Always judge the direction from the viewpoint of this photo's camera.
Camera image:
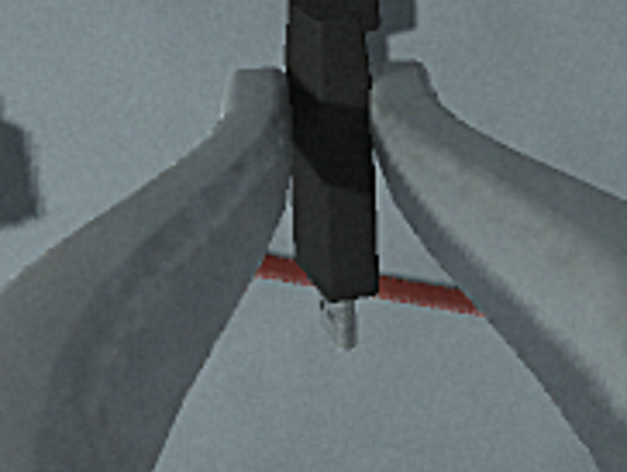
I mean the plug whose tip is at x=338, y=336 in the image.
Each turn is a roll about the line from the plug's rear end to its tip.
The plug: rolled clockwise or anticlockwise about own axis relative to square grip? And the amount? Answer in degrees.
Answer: anticlockwise, 14 deg
